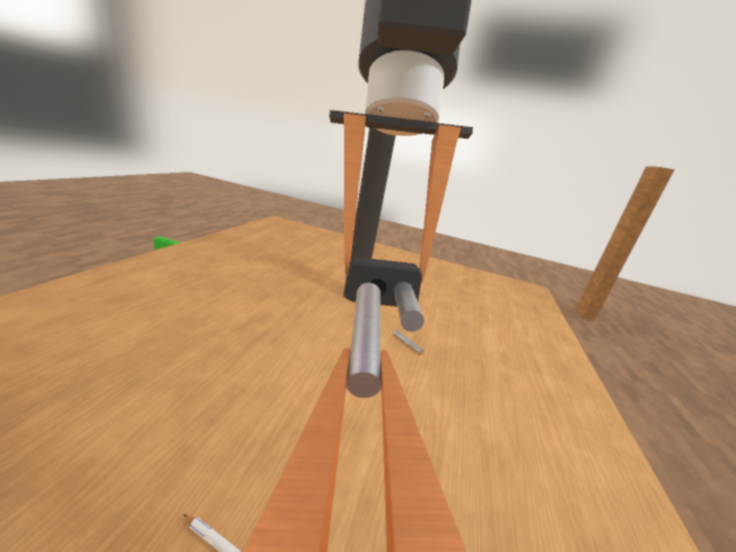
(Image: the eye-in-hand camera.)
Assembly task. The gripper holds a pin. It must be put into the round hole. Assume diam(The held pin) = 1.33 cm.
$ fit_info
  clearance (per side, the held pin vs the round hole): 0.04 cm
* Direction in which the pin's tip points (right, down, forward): [0.03, -0.44, 0.90]
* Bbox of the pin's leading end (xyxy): [357, 283, 380, 303]
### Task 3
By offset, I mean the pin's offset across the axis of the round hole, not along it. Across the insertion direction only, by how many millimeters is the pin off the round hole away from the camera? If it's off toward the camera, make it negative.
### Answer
-11.3 mm
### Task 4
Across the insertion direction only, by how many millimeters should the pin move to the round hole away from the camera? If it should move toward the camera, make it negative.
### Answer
+11.3 mm
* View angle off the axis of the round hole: 17.6 degrees
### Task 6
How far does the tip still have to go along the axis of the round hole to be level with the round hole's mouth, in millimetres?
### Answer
Can't tell exactly from this far: probably 31 to 55 mm. A closer look would settle it.
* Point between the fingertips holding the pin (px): (365, 353)
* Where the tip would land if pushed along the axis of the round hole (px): (369, 272)
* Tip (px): (368, 293)
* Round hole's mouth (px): (377, 288)
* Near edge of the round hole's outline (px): (377, 278)
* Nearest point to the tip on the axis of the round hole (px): (378, 311)
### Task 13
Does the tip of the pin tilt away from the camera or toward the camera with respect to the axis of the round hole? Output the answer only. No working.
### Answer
Toward
